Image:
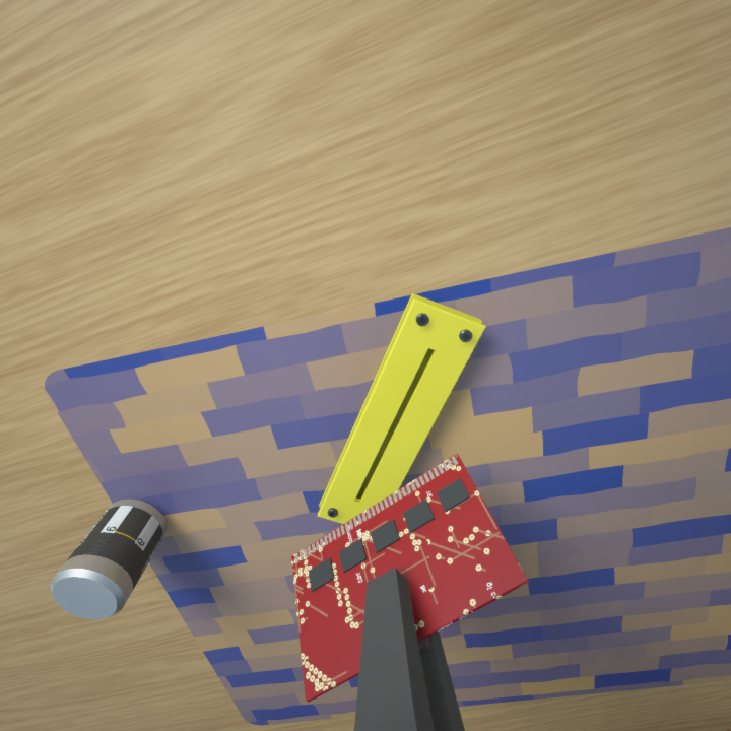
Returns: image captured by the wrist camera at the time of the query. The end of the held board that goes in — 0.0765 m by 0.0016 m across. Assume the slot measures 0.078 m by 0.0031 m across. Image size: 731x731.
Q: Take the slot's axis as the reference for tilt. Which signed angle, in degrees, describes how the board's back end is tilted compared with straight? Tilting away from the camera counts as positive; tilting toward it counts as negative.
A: +11°

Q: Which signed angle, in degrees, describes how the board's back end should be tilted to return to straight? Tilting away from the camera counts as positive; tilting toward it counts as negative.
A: -11°

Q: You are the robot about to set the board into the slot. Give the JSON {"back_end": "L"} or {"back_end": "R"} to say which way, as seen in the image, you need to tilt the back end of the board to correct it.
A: {"back_end": "L"}

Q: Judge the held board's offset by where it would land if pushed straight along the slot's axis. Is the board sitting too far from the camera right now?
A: Yes

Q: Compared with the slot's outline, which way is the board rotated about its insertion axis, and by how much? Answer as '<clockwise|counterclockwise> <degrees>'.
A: clockwise 34

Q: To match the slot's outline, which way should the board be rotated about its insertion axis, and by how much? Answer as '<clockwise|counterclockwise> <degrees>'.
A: counterclockwise 34

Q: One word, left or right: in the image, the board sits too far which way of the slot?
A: left
